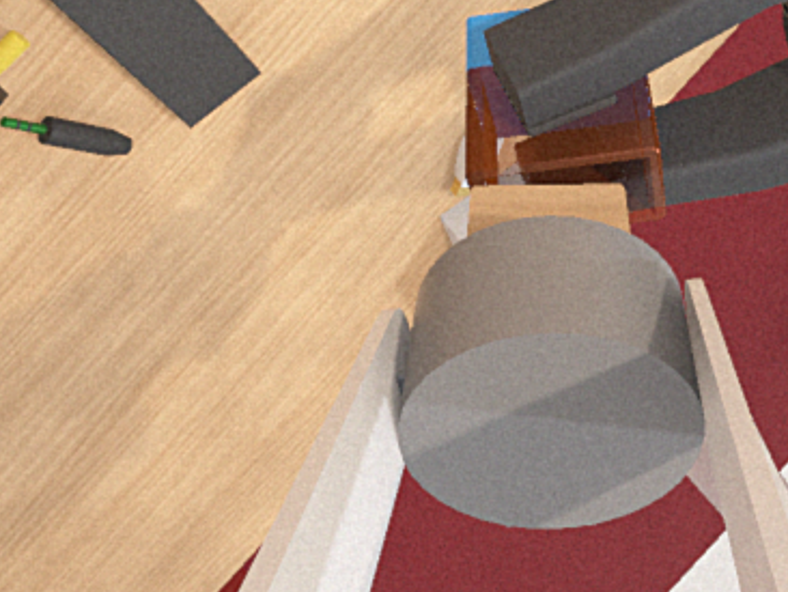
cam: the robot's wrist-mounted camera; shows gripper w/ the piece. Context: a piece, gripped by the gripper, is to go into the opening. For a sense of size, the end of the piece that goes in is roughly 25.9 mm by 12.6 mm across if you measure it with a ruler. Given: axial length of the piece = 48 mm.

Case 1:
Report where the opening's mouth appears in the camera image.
[569, 197]

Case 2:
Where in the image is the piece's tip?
[547, 212]

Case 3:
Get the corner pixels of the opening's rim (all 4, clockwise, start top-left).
[483, 182], [644, 161], [650, 212], [499, 232]

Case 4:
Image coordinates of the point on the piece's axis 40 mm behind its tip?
[551, 392]

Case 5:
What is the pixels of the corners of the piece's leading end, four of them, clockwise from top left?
[475, 185], [620, 184], [617, 238], [478, 240]

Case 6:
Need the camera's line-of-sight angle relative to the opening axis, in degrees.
53 degrees

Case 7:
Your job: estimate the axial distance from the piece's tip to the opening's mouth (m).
0.0091 m

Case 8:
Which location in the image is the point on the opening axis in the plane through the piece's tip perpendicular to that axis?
[572, 238]

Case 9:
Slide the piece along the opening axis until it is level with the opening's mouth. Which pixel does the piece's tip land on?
[545, 171]

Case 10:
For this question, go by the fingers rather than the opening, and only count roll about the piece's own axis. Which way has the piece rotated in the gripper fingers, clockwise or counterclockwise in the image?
Clockwise

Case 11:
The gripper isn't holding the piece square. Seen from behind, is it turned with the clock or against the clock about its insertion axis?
It's turned with the clock.

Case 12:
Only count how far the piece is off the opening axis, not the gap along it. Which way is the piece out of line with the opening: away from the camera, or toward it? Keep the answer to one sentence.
It is out of line toward the camera.

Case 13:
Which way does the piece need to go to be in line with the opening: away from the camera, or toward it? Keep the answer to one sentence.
It needs to go away from the camera.

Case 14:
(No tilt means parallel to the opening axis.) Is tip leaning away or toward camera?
away

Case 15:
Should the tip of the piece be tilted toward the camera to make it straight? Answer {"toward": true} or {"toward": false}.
{"toward": true}

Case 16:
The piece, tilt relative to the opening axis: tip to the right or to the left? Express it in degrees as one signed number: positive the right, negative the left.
1

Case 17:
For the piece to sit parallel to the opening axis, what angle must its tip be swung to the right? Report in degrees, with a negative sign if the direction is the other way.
-1

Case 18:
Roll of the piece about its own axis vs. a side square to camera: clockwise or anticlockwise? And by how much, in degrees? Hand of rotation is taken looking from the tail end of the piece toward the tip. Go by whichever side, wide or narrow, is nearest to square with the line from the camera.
Clockwise, 1 degree

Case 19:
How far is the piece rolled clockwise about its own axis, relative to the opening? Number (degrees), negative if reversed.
8

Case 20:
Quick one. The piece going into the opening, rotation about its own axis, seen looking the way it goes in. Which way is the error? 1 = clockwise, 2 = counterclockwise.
1
